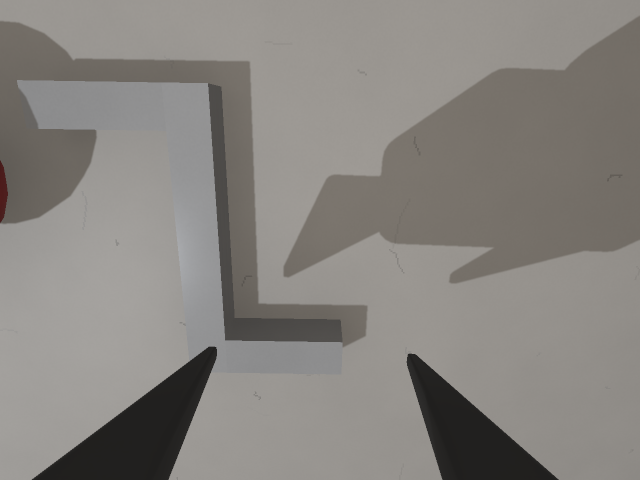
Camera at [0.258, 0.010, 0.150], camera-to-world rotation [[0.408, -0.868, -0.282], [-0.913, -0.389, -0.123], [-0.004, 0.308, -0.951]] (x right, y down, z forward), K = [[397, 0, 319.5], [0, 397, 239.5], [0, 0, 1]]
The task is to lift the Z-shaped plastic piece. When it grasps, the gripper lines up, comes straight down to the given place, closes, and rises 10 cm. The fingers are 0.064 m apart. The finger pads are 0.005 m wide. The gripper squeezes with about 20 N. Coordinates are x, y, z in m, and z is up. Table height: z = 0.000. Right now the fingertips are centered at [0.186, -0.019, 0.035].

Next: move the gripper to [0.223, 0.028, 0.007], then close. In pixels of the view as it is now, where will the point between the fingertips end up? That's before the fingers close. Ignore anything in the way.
[235, 184]

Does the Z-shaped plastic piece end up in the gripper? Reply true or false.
true
